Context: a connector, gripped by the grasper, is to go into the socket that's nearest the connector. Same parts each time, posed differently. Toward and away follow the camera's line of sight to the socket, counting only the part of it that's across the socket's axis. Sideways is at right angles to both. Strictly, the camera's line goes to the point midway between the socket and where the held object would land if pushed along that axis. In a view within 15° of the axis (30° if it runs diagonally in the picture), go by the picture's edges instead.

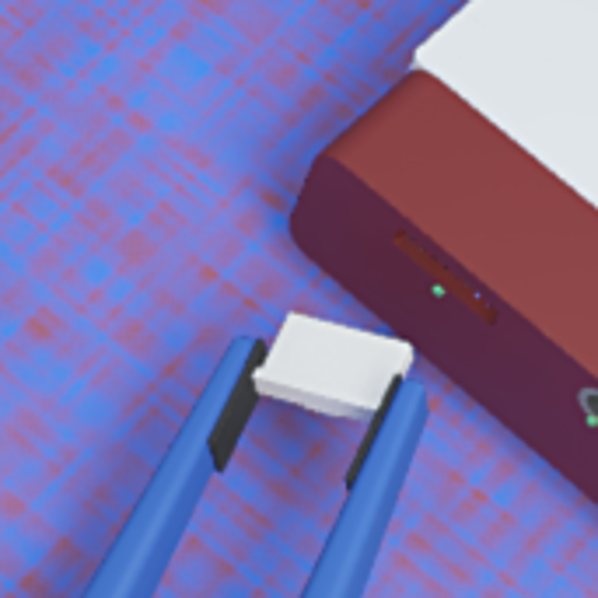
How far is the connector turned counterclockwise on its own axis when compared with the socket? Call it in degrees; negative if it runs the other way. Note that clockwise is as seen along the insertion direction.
19.2
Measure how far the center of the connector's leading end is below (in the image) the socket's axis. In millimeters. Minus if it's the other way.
-5

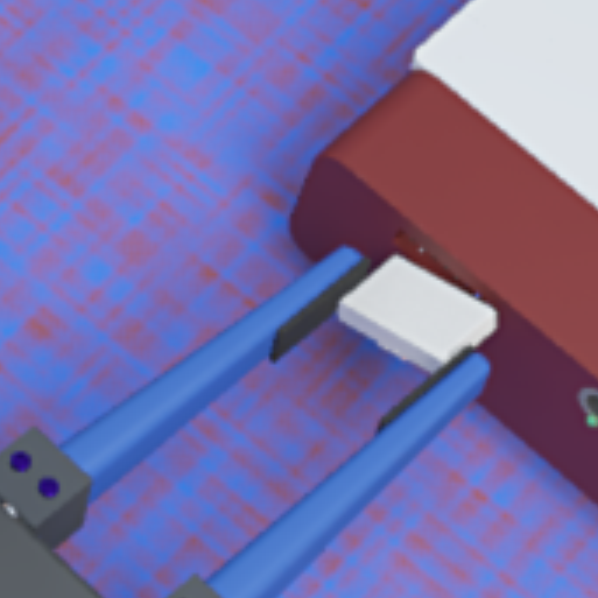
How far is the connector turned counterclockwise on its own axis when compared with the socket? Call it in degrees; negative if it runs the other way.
22.3
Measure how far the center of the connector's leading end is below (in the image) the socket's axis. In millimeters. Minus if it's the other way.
2

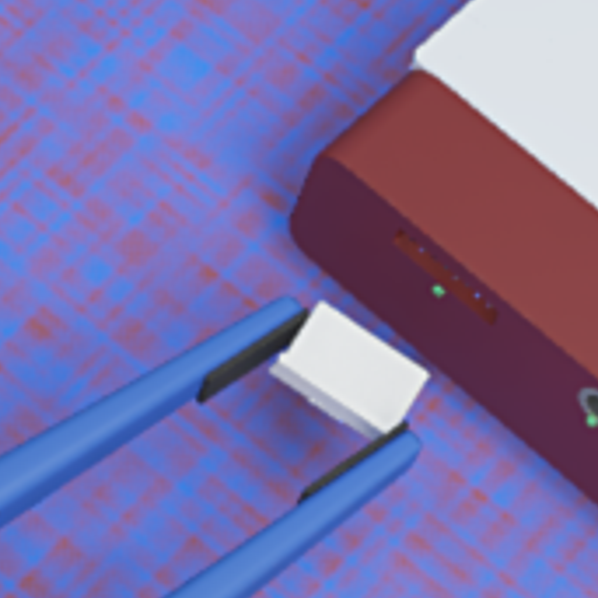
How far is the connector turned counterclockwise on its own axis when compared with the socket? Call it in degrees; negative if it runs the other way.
-8.5

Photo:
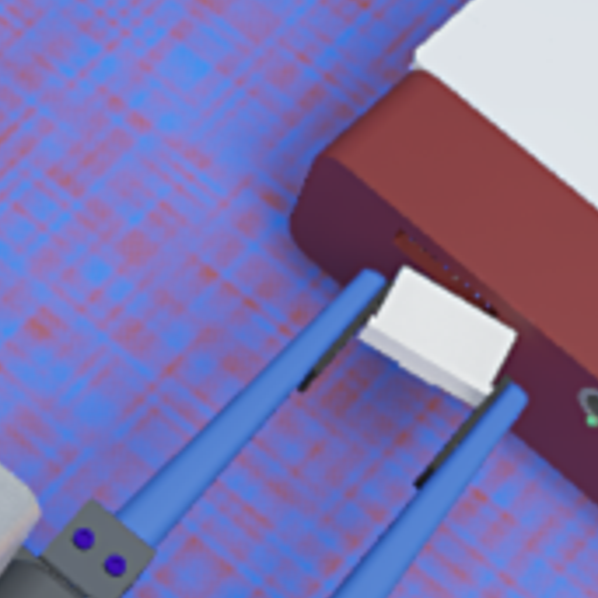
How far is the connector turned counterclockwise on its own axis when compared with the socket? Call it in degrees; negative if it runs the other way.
-5.6
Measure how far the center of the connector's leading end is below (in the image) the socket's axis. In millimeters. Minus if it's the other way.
6

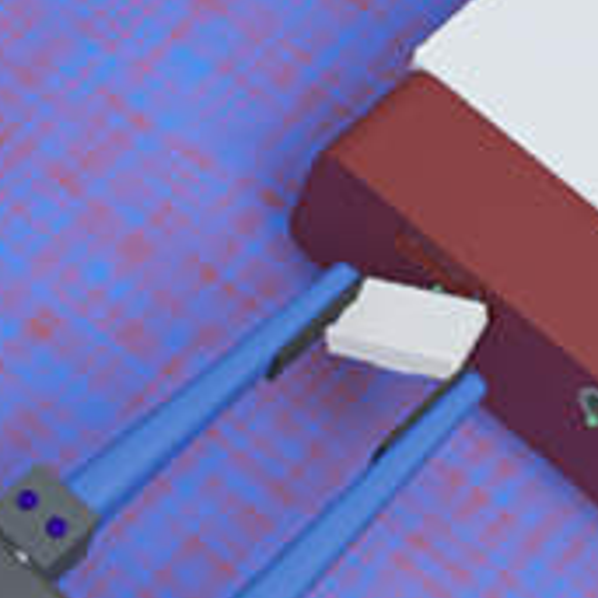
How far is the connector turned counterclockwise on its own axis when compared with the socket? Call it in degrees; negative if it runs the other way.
25.8
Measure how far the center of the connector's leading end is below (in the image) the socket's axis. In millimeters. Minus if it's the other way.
1

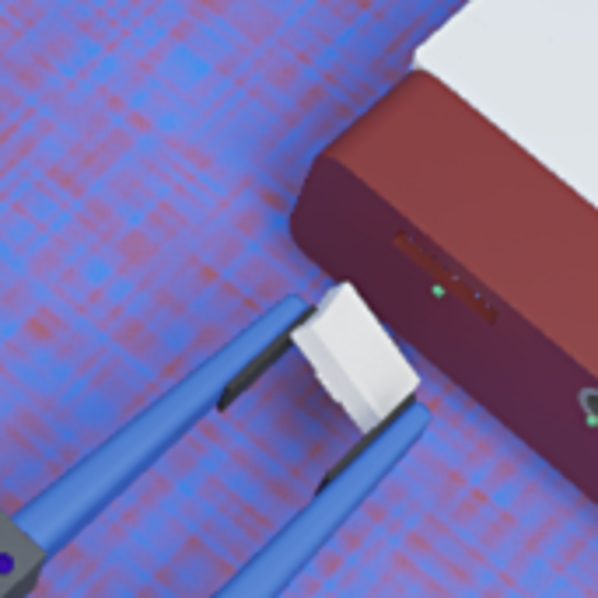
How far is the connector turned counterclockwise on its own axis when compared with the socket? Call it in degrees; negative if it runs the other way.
-28.7

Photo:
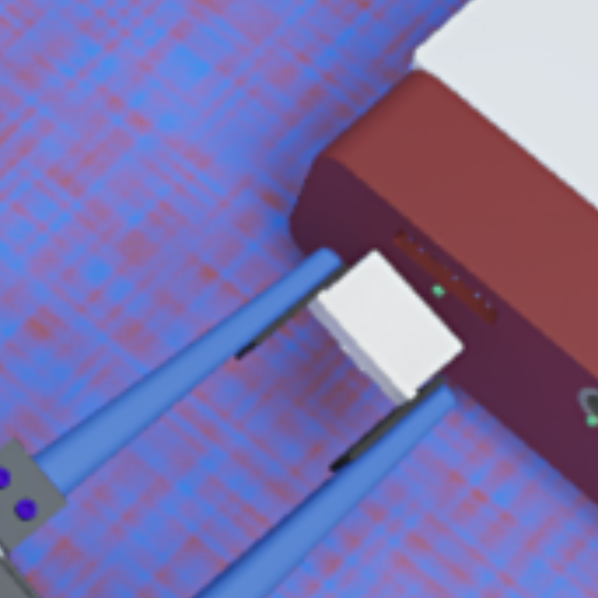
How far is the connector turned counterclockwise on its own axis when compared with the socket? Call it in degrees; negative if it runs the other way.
-10.3
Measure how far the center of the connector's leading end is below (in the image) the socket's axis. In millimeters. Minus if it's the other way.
0
